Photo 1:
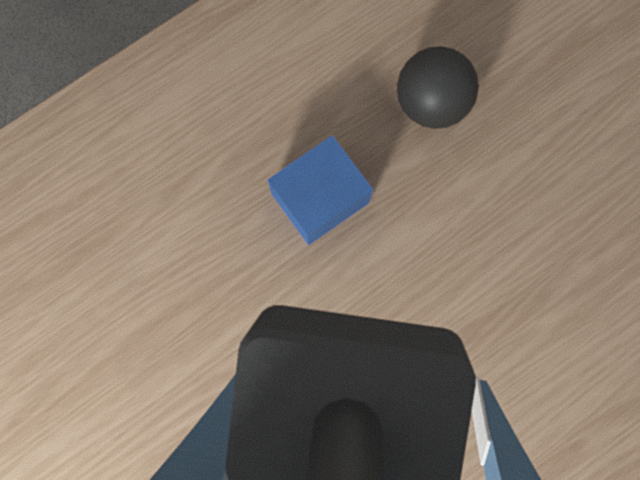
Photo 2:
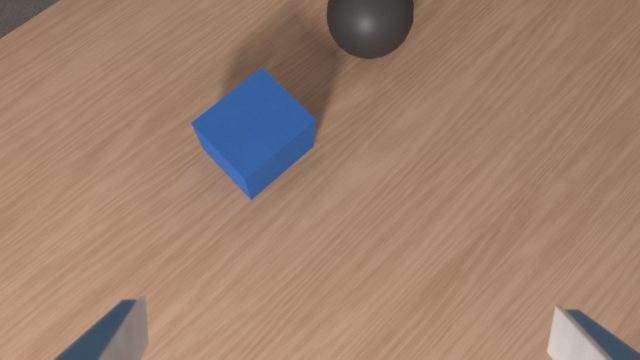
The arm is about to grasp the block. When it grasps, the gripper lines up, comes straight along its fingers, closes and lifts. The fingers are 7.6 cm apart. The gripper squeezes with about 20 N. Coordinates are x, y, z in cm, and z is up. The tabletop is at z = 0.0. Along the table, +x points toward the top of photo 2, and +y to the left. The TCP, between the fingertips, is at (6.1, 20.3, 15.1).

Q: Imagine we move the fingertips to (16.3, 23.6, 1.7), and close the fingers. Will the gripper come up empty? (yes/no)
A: no
